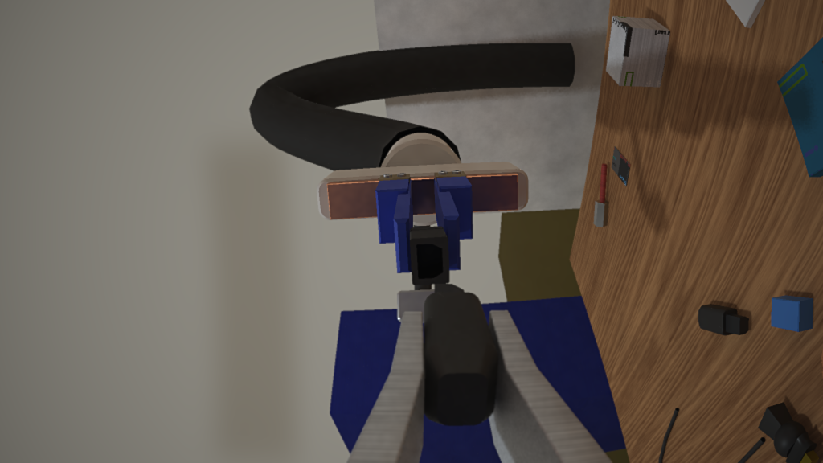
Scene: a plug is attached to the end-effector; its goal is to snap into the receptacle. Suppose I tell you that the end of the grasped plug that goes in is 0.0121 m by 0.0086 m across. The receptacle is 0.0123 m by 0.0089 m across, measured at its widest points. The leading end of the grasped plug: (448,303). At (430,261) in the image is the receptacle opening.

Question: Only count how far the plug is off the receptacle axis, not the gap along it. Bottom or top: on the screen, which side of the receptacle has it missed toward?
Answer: bottom
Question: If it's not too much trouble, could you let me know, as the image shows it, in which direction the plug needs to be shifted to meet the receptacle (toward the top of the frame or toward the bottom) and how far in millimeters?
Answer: Toward the top of the frame, 6.6 mm
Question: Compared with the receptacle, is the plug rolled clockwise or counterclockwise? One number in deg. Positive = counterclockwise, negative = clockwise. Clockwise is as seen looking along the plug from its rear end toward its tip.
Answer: -3
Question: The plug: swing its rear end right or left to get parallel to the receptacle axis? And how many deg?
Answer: right, 2°
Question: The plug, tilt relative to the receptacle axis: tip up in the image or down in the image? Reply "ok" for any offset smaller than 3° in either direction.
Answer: ok
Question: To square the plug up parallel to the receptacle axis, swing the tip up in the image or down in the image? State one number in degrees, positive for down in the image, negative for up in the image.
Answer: 2
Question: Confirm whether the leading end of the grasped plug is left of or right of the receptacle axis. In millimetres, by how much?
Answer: right, 4.5 mm
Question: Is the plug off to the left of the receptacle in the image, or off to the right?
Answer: It's off to the right.
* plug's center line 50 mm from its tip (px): (460,388)
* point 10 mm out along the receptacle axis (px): (431,268)
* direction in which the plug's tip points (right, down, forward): [0.03, -0.18, 0.98]
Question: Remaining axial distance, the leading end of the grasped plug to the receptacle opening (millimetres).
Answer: Can't tell exactly from nearly end-on: about 24 to 41 mm. A side view would settle it.
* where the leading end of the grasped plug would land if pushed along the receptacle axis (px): (442,279)
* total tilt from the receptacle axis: 2°
